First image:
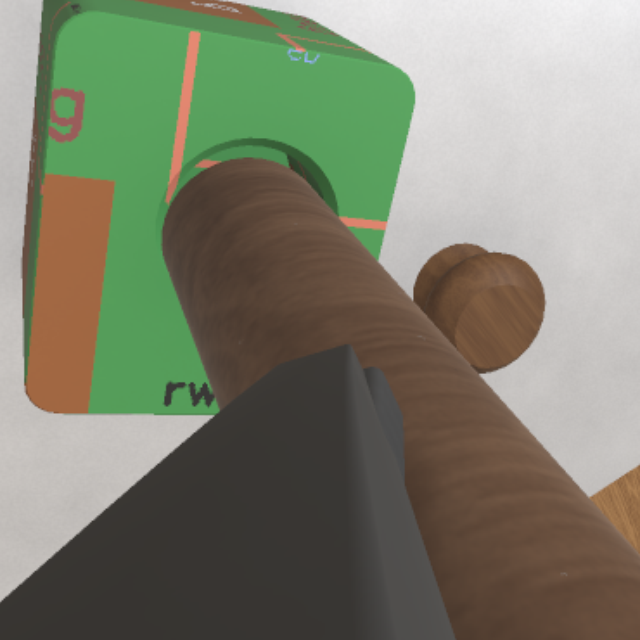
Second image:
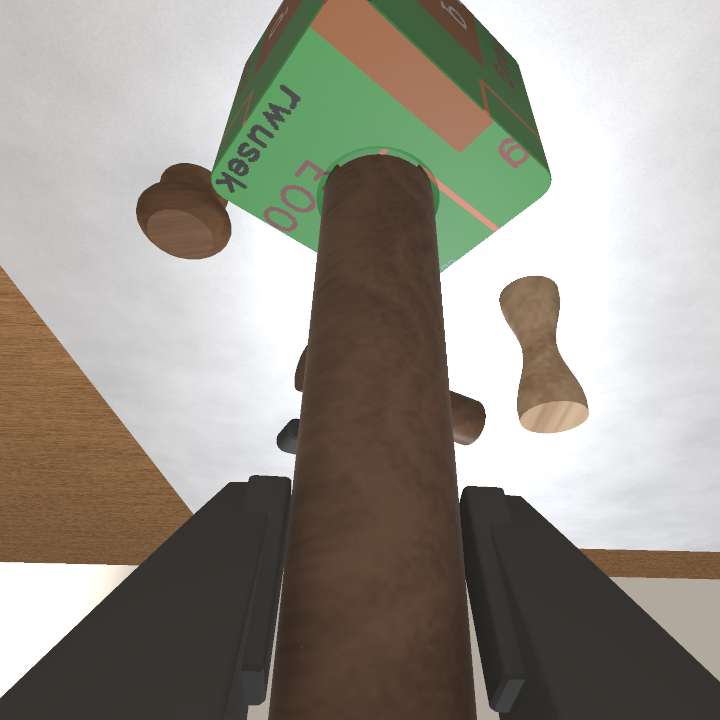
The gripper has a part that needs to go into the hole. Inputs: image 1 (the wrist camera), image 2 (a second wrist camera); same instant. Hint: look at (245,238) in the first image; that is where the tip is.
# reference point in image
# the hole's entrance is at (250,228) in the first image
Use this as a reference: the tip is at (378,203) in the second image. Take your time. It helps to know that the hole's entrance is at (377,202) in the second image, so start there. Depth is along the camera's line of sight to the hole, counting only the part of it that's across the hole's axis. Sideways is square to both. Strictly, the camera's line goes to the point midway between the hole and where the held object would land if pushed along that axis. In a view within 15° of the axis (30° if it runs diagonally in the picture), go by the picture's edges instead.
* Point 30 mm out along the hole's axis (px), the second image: (376,288)
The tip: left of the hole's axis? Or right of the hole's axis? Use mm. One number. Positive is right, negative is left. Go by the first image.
-1.4
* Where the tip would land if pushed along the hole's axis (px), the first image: (242,232)
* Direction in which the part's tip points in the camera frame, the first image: [-0.35, -0.42, 0.84]
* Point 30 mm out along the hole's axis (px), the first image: (297,302)
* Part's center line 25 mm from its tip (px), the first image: (283,300)
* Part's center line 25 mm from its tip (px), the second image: (377,276)
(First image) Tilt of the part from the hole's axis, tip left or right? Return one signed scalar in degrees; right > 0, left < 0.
0
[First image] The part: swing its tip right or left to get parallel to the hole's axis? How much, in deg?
0 degrees
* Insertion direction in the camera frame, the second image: [0.02, -0.82, 0.57]
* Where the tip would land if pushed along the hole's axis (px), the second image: (378,197)
